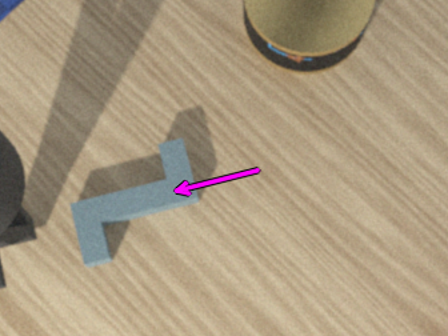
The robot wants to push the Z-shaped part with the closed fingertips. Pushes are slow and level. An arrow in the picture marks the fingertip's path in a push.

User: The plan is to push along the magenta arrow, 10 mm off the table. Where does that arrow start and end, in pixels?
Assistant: From [257, 170] to [177, 190]

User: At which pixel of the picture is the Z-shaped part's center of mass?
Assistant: [135, 203]

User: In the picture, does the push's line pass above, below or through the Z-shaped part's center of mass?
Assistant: Through it

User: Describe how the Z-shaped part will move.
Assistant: It slides along with almost no turn.
